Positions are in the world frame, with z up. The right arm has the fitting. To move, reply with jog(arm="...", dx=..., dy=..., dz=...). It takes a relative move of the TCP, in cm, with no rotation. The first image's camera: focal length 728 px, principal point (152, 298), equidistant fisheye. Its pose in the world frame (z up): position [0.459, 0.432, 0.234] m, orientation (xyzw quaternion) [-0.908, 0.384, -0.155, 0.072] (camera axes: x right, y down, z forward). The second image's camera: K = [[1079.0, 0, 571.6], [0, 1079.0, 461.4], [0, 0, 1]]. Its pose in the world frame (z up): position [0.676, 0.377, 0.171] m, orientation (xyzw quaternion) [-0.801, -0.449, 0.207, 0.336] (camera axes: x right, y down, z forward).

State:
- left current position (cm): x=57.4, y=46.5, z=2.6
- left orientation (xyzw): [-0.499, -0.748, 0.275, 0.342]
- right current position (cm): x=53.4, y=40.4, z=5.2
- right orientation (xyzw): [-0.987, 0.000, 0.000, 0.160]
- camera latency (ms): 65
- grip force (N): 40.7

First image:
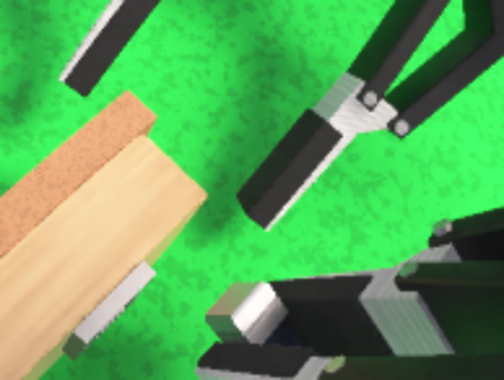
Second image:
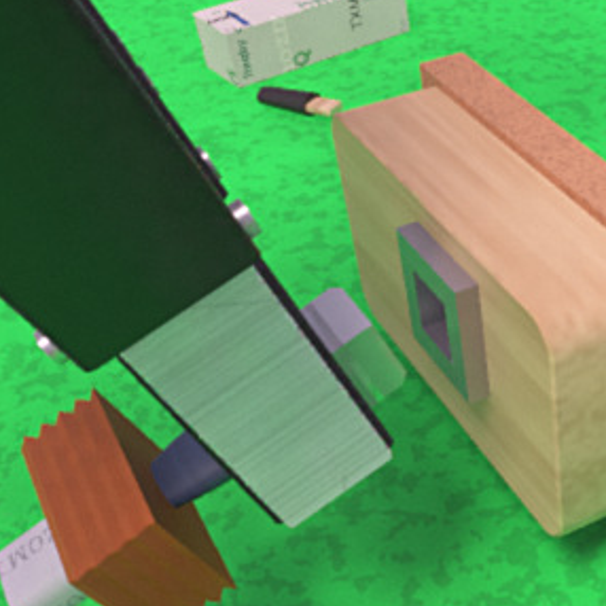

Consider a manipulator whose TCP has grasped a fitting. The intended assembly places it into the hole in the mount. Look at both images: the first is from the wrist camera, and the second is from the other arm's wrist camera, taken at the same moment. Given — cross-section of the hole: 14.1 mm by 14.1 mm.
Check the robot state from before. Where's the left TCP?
x=57.4, y=46.5, z=2.6
